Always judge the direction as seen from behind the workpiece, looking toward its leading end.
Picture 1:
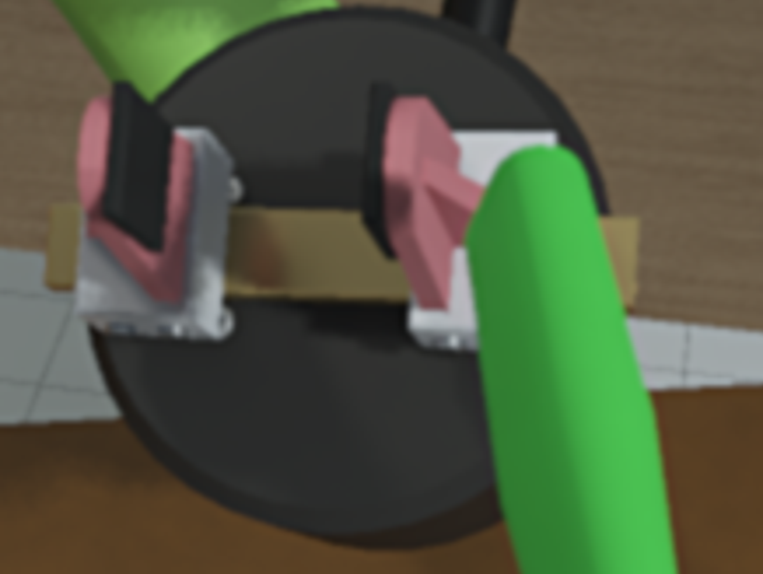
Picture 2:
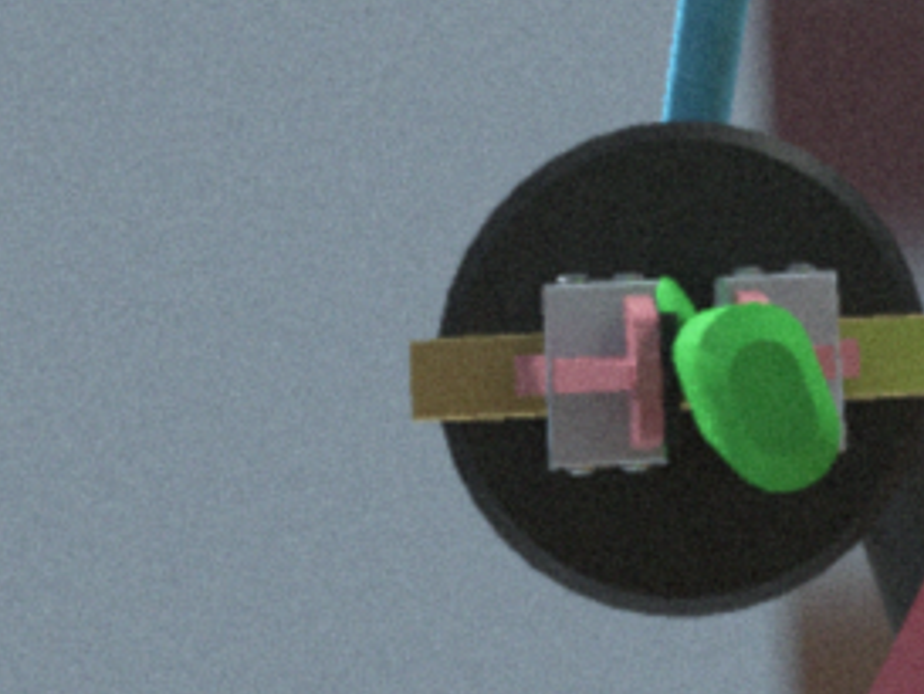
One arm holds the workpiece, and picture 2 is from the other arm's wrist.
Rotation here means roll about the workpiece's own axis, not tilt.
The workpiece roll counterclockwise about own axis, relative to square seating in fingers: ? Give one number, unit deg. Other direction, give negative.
-18.6
